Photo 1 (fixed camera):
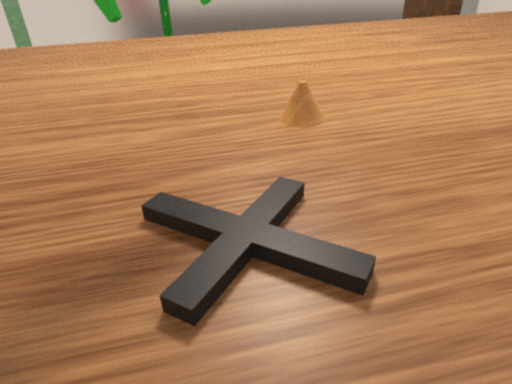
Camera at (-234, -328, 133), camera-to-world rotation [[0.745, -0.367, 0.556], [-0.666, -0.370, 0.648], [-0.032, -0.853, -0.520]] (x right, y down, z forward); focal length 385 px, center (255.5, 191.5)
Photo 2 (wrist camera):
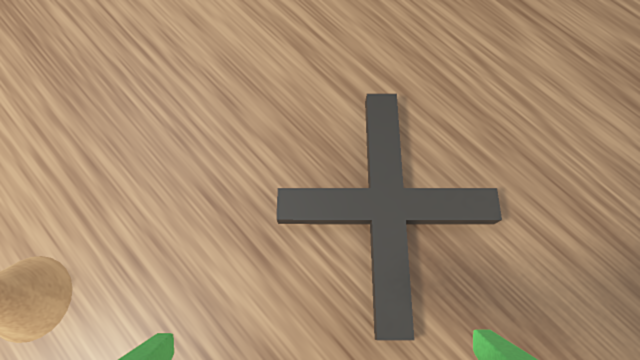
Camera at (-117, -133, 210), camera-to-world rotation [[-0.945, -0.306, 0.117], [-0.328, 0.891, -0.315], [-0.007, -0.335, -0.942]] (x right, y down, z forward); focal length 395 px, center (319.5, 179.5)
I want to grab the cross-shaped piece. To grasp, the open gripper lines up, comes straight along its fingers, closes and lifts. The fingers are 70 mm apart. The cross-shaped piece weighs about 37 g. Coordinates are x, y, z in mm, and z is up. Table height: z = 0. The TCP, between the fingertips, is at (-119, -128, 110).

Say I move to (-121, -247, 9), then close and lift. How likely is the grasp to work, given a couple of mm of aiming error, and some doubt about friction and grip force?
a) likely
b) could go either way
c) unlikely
b

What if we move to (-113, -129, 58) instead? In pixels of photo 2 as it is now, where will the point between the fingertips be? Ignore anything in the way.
(308, 325)

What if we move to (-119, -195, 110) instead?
(399, 104)

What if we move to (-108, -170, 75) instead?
(331, 204)

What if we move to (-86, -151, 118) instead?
(226, 201)

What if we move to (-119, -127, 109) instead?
(323, 346)
